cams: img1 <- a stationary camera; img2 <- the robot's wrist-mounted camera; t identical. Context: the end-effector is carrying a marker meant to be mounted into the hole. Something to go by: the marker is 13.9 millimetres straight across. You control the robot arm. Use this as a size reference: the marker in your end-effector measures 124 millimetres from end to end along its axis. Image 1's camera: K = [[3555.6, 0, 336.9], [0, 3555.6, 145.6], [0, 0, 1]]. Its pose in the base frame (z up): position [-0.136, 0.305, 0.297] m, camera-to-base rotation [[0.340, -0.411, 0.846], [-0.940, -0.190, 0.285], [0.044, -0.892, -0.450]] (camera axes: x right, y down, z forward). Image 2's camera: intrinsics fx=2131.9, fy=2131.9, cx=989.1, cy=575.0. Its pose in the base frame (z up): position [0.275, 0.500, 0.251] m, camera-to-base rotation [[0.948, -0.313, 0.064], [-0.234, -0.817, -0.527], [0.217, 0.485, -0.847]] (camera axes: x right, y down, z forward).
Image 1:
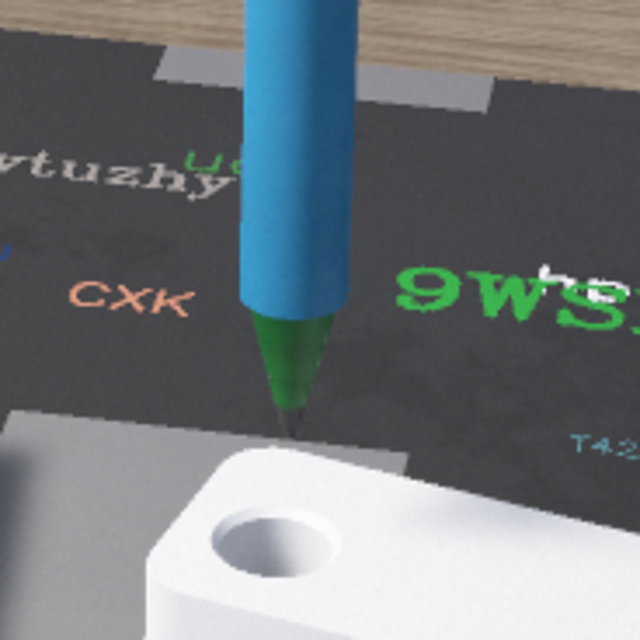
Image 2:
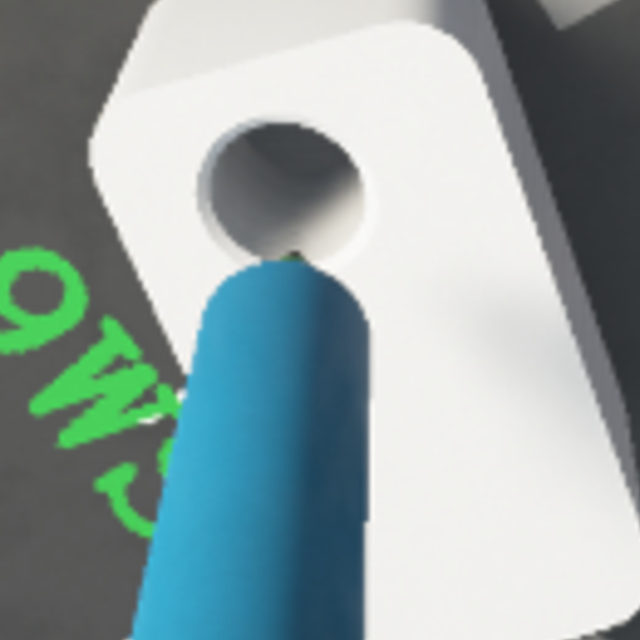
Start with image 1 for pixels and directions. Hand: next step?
Tilt the marker's back end 2° to the near side, pivoting on its leading end. Shift the marker 1.2 mm left and 1.1 mm to the near side. Then slide it straight in.
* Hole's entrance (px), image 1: [276, 541]
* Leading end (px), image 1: [289, 436]
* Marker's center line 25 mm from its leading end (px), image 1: [294, 263]
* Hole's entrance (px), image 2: [287, 199]
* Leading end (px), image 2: [295, 258]
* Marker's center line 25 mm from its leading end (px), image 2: [283, 357]
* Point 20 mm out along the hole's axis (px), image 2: [274, 273]
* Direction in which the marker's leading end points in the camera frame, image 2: [-0.24, -0.45, 0.86]
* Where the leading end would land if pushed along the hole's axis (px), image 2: [304, 202]
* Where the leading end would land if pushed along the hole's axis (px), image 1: [285, 537]
